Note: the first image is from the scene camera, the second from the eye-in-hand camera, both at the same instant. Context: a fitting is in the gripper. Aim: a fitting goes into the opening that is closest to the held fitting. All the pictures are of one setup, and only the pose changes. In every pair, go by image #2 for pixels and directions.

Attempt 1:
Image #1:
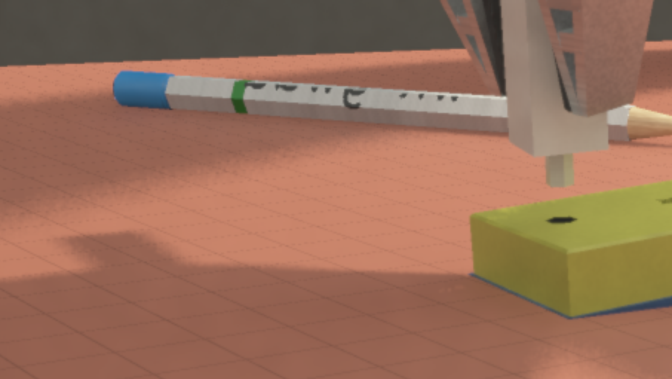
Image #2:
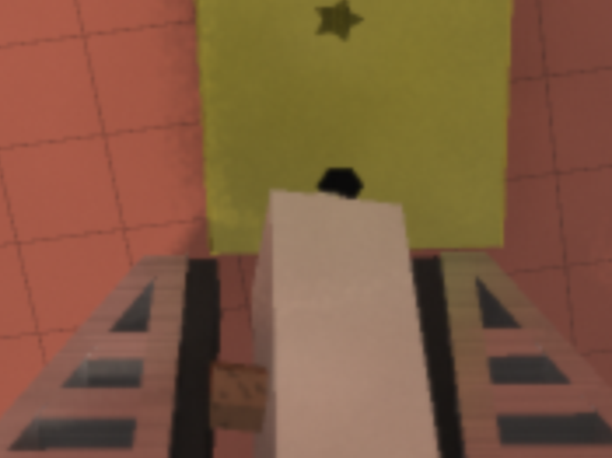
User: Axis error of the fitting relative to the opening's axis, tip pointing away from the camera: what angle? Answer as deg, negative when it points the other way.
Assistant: 0

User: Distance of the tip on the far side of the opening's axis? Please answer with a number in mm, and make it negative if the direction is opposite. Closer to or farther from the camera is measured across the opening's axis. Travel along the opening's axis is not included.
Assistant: -1

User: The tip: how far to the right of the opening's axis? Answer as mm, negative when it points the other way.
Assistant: -2

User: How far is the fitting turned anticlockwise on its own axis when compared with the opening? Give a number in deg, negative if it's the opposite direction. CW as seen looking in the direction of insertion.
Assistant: -11

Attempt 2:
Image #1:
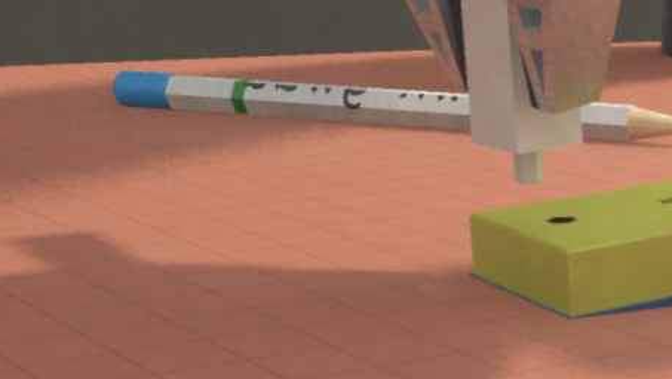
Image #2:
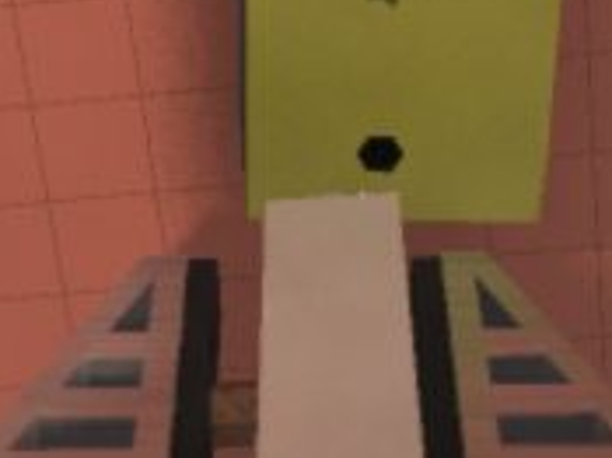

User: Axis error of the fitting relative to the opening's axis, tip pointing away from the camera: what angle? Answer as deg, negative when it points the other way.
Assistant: 0

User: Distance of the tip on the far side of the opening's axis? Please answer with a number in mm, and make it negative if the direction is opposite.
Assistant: 2

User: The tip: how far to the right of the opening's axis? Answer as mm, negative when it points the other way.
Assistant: -4

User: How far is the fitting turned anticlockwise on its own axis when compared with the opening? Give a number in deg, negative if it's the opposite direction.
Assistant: 5
